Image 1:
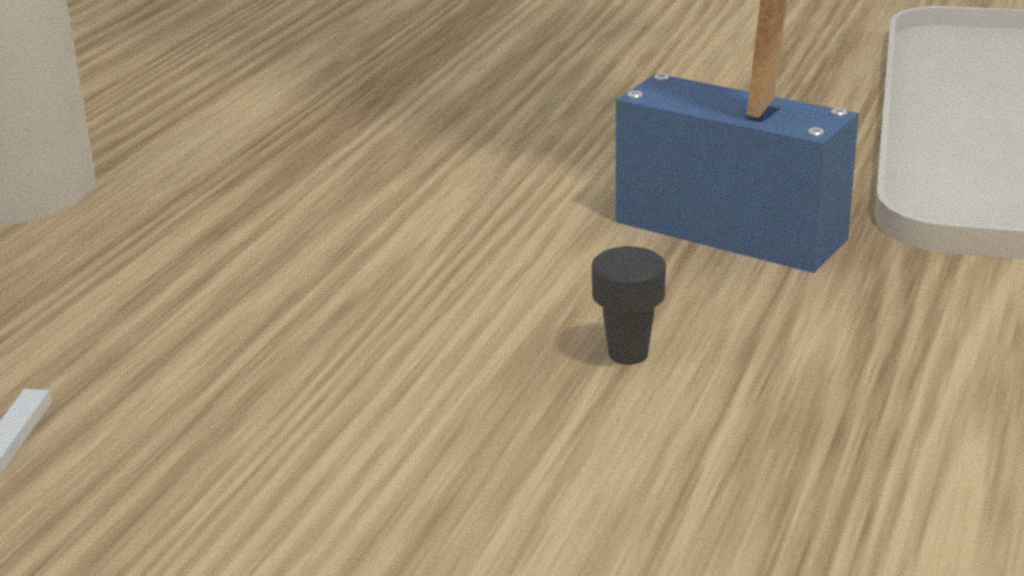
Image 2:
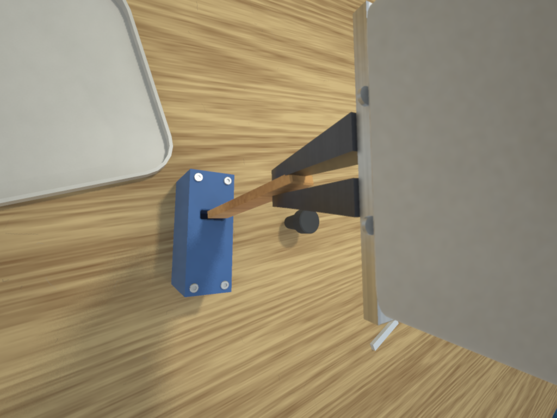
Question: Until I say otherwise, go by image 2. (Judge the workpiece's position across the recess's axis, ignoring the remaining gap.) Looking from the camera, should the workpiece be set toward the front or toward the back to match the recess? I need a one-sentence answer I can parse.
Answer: It should be set toward the front.
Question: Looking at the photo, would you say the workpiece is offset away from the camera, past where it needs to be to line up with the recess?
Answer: Yes
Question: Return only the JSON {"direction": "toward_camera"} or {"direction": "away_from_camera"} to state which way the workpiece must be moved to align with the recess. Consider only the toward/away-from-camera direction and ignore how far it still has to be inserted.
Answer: {"direction": "toward_camera"}
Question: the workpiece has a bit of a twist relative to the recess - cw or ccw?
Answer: ccw
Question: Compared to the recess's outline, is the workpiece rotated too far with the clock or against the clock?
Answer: against
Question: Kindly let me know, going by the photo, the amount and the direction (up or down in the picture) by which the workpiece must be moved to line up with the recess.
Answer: Up, 0.7 mm
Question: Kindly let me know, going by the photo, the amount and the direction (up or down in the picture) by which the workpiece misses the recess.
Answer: Down, 0.7 mm
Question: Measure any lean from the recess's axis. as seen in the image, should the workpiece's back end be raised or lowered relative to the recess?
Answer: it should be lowered.
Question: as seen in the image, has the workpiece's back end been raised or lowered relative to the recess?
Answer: it's been raised.
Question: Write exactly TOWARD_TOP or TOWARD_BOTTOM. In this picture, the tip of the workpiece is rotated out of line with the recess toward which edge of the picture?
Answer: TOWARD_BOTTOM
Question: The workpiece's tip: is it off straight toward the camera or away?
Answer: Toward, by 10.4°.
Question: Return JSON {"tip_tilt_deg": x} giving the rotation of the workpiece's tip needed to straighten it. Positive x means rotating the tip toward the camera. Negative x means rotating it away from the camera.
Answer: {"tip_tilt_deg": -10.4}
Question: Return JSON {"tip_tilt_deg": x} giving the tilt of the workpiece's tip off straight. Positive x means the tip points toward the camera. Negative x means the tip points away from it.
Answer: {"tip_tilt_deg": 10.4}
